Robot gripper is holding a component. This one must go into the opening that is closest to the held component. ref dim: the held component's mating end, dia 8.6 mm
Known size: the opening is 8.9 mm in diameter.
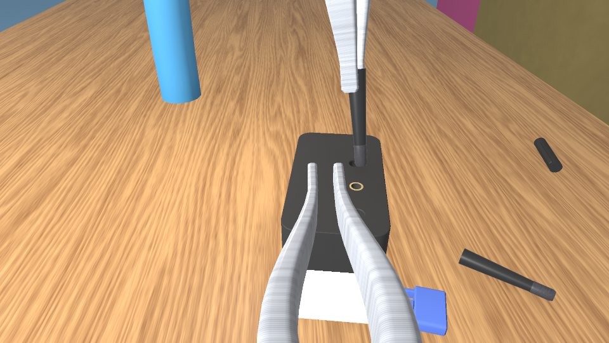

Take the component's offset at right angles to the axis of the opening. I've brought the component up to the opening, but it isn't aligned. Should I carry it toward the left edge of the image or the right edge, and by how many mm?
The left edge, 3.8 mm
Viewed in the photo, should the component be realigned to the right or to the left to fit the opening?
Left
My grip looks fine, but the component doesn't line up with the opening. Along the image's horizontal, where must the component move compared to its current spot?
To the left of it.
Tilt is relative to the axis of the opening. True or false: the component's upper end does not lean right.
true
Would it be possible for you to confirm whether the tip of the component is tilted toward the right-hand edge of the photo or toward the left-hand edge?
It is tilted toward the right-hand edge.
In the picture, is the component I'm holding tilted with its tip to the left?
No
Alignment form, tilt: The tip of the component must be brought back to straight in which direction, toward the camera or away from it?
The tip must be brought back 20° away from the camera.
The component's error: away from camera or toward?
Toward the camera.
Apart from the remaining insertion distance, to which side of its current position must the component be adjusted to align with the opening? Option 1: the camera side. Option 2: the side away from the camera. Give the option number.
2
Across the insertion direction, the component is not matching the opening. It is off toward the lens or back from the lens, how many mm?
Toward the lens, 7.3 mm.
